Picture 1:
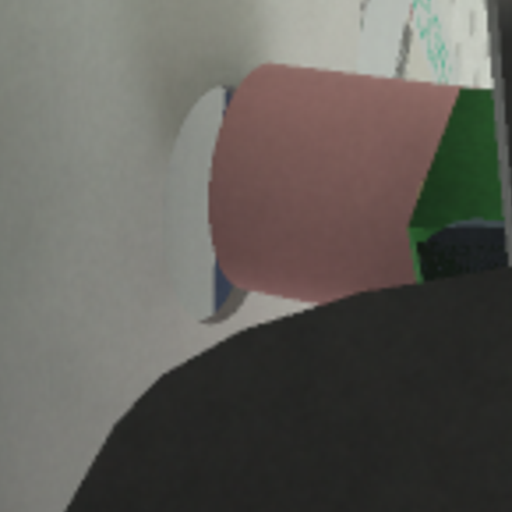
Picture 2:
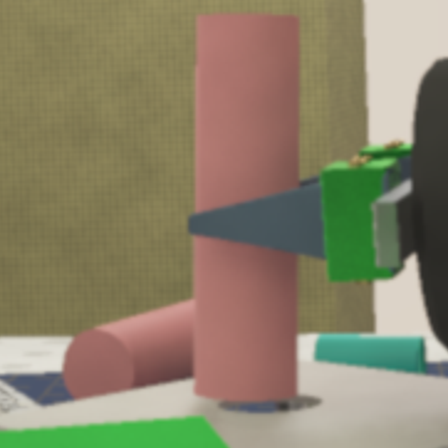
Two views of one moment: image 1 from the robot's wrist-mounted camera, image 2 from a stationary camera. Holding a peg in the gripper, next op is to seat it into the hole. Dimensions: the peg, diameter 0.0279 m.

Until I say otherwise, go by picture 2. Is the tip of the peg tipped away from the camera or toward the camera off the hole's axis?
toward
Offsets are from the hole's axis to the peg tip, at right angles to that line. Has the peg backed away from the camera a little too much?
Yes
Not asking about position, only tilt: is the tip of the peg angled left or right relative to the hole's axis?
left
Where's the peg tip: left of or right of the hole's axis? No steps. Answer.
left
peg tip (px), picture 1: (262, 176)
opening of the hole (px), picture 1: (222, 205)
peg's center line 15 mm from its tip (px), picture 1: (376, 195)
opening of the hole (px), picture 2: (270, 403)
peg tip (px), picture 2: (245, 393)
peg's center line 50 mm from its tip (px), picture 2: (247, 205)
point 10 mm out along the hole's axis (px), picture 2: (268, 365)
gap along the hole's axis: 3 mm
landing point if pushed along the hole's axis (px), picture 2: (246, 403)
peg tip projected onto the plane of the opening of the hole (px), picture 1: (244, 174)
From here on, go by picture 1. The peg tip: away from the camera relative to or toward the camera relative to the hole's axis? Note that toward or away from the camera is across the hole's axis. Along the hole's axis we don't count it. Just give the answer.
away
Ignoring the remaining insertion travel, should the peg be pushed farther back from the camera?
No.
